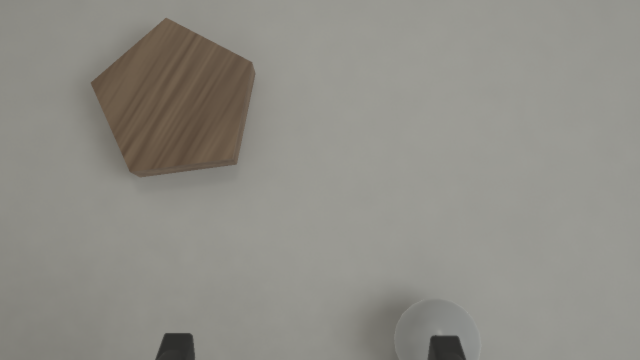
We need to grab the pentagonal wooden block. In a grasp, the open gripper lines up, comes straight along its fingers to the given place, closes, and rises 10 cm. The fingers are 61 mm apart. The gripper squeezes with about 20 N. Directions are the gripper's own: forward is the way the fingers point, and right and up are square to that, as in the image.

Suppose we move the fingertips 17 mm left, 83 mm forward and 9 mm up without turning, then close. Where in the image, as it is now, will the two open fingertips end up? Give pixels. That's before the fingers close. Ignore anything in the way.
(189, 175) and (347, 177)

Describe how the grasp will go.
A finger hits the pentagonal wooden block on the way in.

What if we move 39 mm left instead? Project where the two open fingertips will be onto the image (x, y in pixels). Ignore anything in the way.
(42, 344) and (277, 346)

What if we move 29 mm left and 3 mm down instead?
(82, 353) and (315, 355)

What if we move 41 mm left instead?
(34, 344) and (269, 346)

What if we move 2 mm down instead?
(195, 350) and (427, 352)
